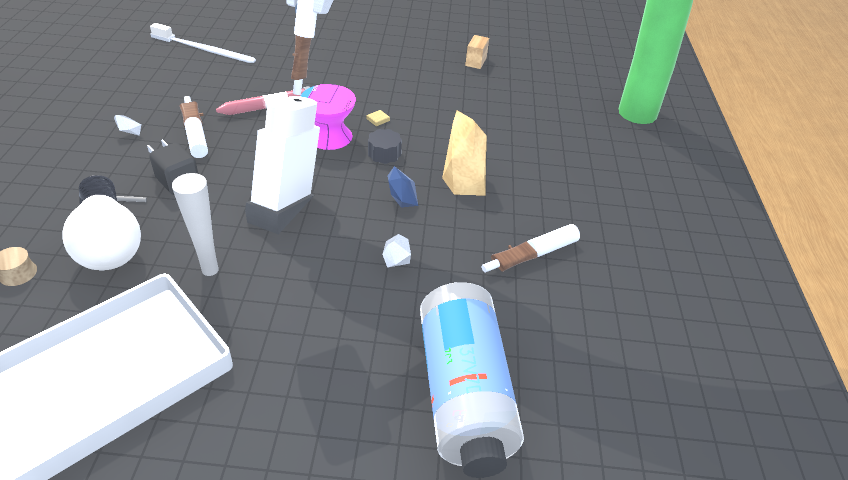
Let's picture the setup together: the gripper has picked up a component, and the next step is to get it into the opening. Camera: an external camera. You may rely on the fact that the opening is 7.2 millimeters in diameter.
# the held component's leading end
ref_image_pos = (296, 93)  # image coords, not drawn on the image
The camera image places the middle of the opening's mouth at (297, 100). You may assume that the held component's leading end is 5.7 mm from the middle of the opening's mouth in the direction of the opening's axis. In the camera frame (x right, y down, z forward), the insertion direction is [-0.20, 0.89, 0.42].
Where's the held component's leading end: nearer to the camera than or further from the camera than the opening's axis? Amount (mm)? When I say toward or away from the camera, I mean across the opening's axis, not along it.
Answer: Hard to tell from this view: somewhere between 8.0 mm nearer and 5.0 mm further. I'd look again from closer, or from another side.
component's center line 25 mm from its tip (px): (300, 61)
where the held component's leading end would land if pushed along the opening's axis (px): (296, 100)
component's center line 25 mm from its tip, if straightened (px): (300, 61)
